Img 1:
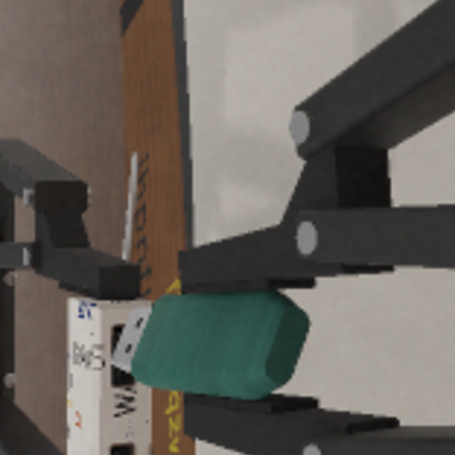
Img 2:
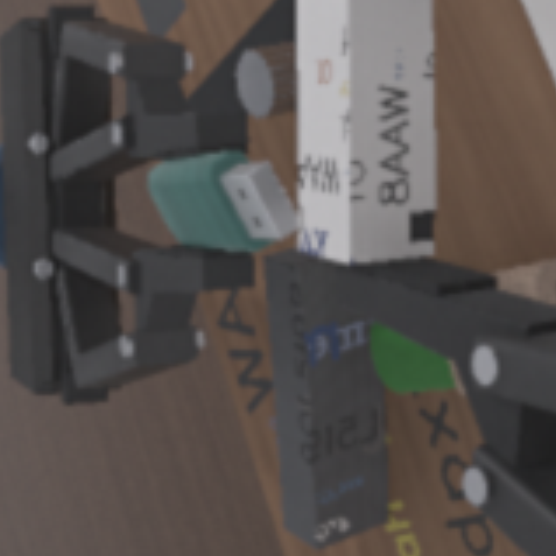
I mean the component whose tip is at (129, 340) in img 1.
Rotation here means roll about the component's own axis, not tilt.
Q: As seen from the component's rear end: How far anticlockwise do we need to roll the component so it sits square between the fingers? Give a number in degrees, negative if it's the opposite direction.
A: 27
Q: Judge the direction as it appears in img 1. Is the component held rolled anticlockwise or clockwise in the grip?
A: clockwise
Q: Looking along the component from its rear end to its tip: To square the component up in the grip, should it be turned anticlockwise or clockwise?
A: anticlockwise
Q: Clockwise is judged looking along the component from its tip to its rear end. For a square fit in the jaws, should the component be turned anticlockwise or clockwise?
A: clockwise
